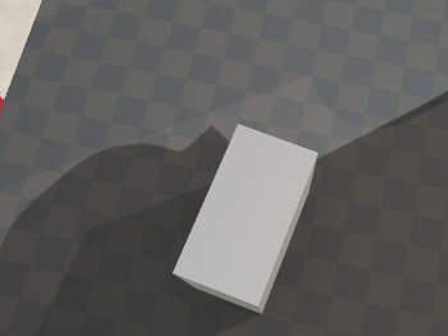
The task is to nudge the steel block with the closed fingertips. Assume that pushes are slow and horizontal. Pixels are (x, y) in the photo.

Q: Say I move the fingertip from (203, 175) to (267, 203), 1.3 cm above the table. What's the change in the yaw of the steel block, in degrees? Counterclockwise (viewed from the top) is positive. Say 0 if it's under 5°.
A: -34
